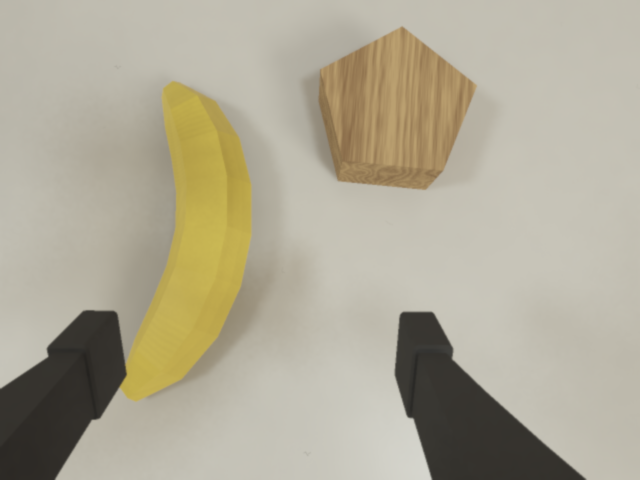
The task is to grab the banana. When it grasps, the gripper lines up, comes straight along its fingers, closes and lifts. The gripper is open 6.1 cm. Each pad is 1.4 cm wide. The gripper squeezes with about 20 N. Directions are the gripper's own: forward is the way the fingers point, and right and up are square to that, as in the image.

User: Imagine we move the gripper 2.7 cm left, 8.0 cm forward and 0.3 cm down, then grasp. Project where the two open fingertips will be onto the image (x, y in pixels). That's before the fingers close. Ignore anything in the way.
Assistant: (134, 236) and (289, 237)

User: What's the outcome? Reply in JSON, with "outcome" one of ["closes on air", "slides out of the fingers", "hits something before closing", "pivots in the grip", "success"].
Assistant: {"outcome": "success"}
